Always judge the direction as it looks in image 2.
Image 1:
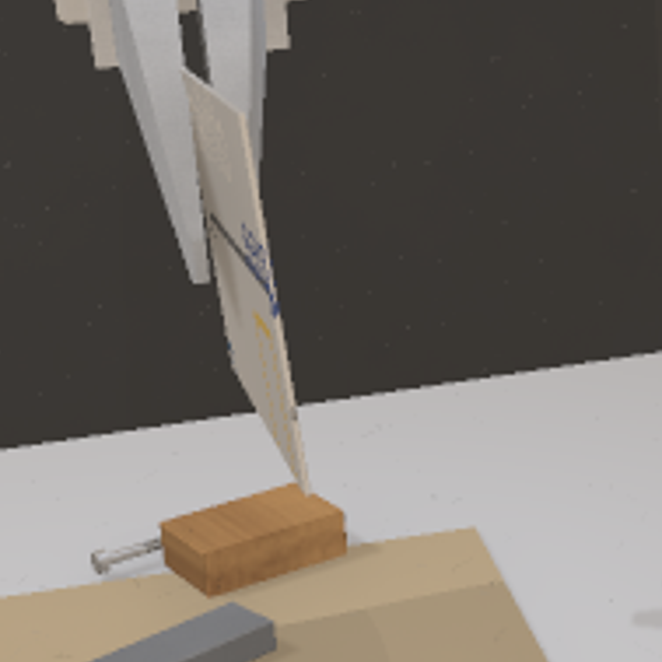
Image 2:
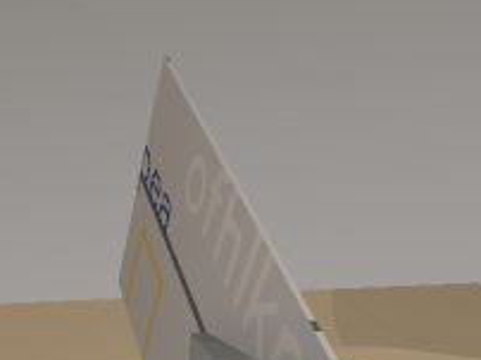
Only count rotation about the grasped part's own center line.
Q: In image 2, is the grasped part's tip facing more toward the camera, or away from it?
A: Away
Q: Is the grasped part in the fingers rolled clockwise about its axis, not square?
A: Yes
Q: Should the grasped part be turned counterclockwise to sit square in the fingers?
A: Yes
